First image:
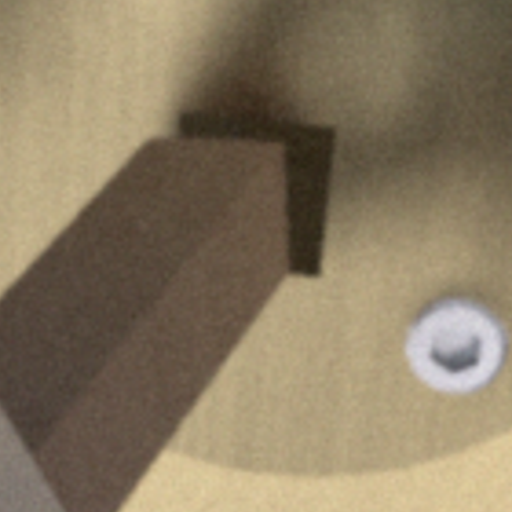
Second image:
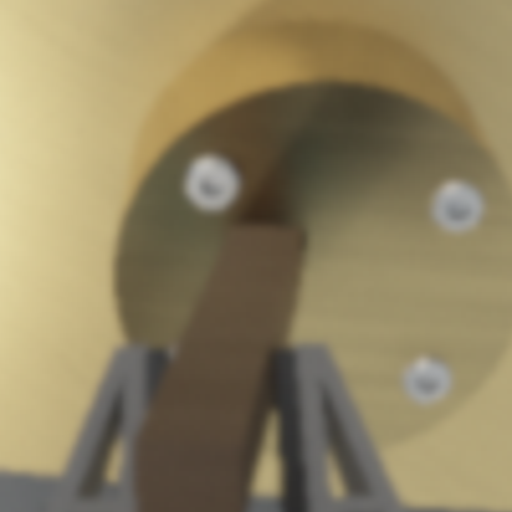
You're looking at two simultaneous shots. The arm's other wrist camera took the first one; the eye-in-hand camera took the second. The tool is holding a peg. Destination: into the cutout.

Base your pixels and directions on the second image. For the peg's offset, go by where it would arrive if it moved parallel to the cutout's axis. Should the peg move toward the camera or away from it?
away
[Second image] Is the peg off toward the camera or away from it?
toward
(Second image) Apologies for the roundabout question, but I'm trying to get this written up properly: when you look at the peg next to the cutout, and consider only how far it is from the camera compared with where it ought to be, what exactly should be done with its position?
Move it farther from the camera
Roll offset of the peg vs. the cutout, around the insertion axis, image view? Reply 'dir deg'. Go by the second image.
ccw 6.0
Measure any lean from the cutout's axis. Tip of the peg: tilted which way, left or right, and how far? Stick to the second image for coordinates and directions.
6.2° to the right
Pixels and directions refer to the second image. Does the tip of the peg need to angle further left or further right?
Further left
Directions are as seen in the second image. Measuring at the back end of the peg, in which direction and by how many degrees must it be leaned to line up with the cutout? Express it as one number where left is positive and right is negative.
-6.2°
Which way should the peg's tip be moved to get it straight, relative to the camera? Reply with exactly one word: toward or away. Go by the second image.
toward
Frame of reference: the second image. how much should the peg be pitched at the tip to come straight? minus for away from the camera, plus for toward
+8.8°
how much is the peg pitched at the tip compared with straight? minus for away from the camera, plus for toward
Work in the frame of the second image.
-8.8°
